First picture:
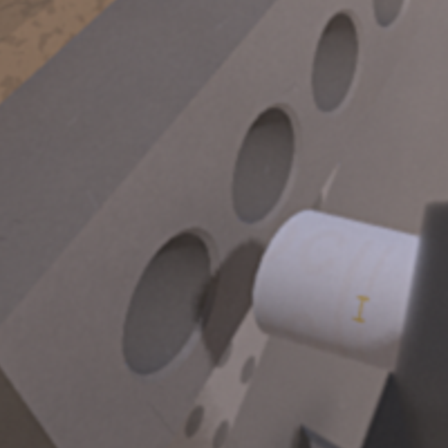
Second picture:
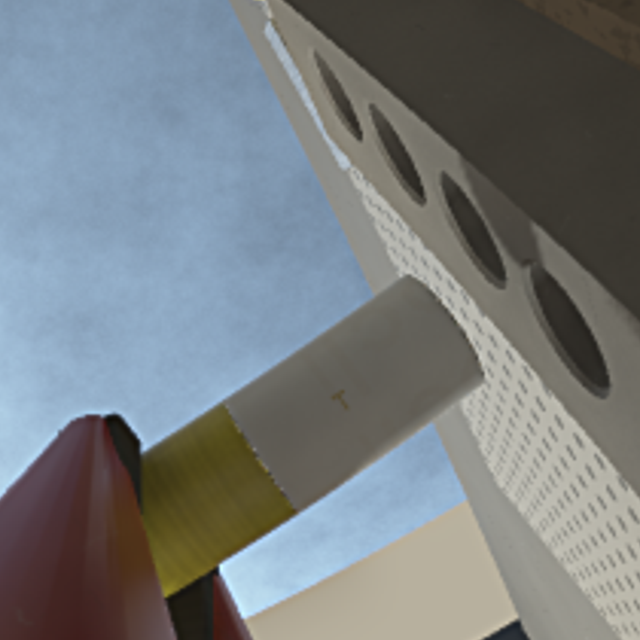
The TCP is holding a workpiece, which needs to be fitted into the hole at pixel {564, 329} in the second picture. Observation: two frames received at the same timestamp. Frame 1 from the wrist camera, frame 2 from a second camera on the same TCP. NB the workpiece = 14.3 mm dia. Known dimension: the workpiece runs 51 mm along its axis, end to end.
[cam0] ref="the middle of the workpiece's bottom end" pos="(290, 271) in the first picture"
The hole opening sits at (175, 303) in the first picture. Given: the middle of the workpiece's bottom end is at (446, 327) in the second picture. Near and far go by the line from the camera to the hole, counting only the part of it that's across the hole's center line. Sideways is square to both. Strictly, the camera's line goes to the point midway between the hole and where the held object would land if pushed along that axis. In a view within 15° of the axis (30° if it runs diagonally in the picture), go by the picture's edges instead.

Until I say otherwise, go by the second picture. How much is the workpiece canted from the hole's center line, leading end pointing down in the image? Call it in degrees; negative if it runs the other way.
-6

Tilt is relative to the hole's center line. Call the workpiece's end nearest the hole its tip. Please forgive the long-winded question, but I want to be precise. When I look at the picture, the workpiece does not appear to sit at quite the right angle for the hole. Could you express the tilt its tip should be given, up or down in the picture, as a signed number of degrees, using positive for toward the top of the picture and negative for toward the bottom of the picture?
-6°

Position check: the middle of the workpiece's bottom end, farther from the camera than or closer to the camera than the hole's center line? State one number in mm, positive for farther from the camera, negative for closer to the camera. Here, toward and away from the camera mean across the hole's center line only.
3.8

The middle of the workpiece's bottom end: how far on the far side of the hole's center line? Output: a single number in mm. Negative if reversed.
3.8

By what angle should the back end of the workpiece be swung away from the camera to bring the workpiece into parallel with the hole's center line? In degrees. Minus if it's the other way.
2

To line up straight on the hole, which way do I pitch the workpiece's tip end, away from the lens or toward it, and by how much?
Toward the lens, 2°
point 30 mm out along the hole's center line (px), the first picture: (425, 353)
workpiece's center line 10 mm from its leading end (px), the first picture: (363, 291)
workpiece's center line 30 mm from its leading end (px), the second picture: (205, 492)
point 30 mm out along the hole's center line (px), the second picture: (306, 482)
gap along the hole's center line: 9.8 mm
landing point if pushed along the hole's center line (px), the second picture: (524, 279)
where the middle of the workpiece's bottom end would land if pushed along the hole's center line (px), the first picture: (216, 257)

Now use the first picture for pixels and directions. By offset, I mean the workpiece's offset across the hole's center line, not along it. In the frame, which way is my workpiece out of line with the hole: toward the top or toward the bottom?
top

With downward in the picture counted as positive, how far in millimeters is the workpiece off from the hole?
-5.7 mm

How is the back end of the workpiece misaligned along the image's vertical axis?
Tilted down

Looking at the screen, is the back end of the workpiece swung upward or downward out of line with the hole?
downward
